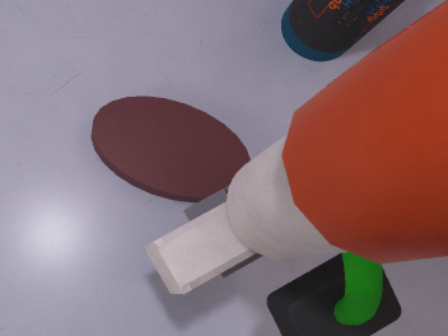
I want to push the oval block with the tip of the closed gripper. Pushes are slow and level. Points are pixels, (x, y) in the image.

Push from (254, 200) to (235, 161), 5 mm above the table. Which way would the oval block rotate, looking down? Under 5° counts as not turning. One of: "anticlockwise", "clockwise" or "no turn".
anticlockwise
